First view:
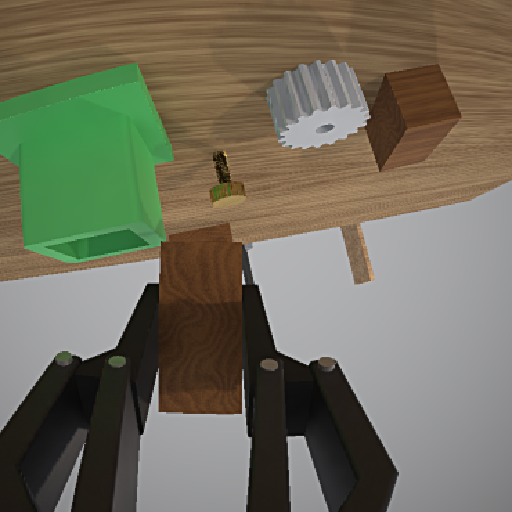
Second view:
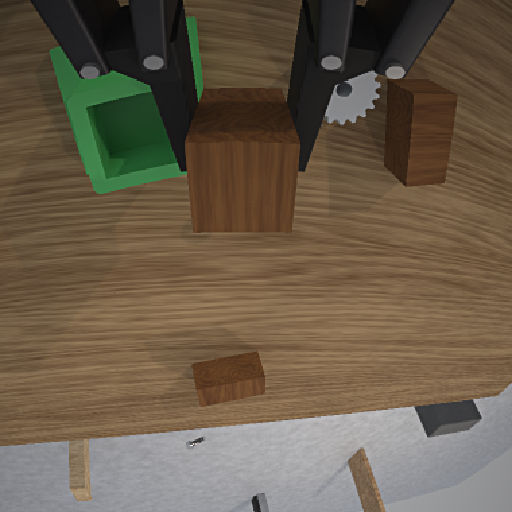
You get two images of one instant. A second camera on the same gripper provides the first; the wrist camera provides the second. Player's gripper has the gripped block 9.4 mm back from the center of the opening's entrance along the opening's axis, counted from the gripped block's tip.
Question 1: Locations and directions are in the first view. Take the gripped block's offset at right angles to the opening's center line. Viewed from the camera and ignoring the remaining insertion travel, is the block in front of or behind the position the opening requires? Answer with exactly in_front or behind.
in_front
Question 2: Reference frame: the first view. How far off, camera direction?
9 mm too close to the camera.
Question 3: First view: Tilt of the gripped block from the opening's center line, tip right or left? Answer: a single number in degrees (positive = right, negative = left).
12
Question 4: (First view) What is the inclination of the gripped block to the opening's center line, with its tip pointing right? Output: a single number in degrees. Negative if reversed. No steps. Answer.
12
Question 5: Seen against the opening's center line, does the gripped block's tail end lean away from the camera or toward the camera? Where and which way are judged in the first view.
away
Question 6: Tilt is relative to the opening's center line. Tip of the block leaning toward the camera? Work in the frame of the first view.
Yes
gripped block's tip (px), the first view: [203, 248]
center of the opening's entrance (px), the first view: [100, 246]
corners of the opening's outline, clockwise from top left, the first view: [43, 246], [129, 228], [150, 244], [78, 259]
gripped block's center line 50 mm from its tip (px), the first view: [202, 377]
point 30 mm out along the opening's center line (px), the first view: [112, 318]
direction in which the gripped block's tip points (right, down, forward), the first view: [0.00, -0.97, 0.26]
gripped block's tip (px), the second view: [242, 120]
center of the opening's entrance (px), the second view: [137, 133]
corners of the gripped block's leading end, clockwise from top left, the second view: [203, 88], [281, 88], [277, 152], [207, 152]
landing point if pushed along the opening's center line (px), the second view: [237, 114]
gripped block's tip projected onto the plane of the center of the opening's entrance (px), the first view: [198, 224]
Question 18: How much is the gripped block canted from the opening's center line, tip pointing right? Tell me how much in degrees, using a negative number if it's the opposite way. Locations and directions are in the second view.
12
